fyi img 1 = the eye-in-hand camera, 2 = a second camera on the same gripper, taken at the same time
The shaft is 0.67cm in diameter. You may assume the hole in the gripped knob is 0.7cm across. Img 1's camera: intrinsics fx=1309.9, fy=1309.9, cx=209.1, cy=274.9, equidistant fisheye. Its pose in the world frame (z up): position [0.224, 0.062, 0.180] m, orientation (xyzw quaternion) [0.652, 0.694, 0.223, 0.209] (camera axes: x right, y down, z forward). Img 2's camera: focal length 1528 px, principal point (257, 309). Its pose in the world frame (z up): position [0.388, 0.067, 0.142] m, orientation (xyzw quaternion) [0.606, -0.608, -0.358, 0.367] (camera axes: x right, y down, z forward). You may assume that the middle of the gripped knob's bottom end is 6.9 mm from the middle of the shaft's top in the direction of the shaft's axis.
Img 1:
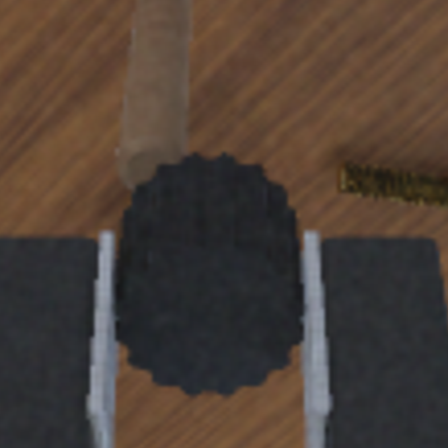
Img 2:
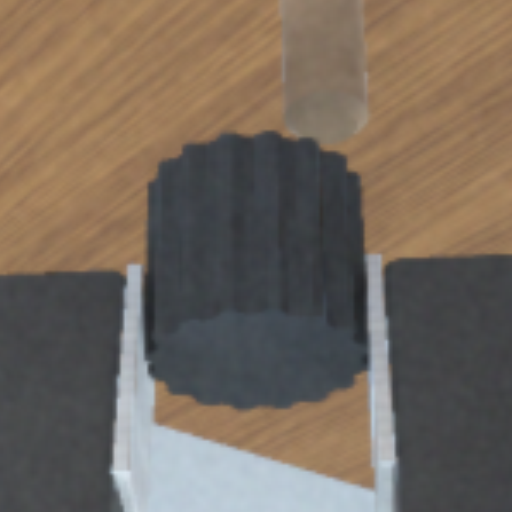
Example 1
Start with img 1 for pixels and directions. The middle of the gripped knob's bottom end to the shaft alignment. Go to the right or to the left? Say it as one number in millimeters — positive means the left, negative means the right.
5.7
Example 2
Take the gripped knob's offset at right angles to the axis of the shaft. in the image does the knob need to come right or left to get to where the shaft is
left
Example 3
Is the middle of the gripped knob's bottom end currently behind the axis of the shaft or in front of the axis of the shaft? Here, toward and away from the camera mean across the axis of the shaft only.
behind
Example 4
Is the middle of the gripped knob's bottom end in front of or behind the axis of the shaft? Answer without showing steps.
behind
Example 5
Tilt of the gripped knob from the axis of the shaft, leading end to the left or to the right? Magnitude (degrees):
0°
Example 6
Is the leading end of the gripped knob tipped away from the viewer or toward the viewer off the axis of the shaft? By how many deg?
0°
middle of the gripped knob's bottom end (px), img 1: (209, 227)
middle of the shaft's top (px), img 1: (150, 171)
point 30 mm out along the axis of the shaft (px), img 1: (136, 373)
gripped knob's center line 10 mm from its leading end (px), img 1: (209, 292)
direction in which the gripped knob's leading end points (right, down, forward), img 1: [0.00, -0.58, 0.81]
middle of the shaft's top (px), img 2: (326, 126)
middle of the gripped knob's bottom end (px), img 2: (255, 191)
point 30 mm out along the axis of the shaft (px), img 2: (341, 485)
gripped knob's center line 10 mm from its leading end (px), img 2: (256, 308)
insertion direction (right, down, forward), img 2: [-0.01, -0.88, 0.47]
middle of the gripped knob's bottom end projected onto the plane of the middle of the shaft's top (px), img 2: (253, 116)
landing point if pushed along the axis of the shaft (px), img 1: (209, 187)
